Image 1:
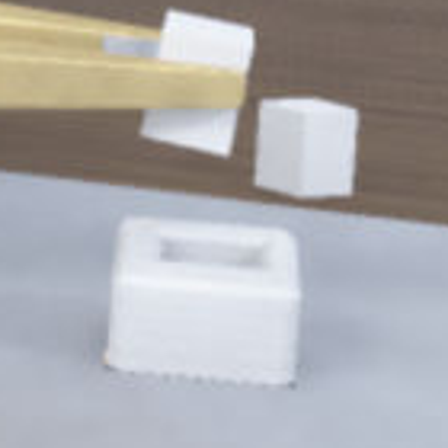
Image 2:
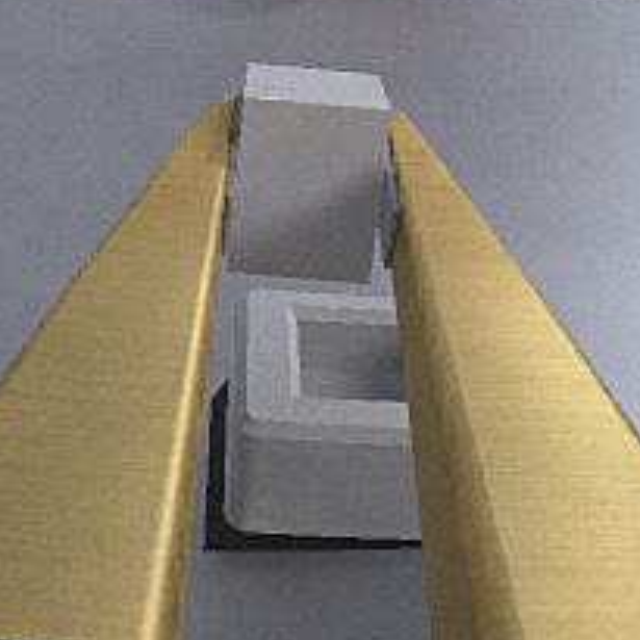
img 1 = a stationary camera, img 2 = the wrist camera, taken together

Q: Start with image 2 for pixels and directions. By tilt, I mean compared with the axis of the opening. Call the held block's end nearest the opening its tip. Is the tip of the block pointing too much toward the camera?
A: Yes
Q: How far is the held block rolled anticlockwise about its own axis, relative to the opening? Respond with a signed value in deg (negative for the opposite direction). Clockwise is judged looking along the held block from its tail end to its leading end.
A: -2
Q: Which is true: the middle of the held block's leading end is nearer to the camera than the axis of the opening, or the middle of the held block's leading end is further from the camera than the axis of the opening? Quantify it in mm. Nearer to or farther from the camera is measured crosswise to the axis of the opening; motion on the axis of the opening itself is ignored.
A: 8.8 mm nearer
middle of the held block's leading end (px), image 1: (185, 134)
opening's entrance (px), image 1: (211, 248)
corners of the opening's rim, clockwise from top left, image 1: (162, 229), (261, 238), (263, 267), (160, 258)
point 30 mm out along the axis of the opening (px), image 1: (221, 114)
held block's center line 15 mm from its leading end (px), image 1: (200, 69)
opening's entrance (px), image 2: (368, 352)
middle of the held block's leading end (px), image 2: (297, 252)
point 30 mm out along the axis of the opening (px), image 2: (395, 182)
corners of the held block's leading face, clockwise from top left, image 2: (232, 222), (359, 233), (369, 285), (227, 272)
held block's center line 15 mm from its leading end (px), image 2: (308, 151)
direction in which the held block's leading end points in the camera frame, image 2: [-0.09, 0.96, 0.25]
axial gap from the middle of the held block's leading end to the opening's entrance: 21.3 mm
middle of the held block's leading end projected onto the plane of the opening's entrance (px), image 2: (282, 373)
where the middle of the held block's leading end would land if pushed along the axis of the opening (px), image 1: (179, 227)
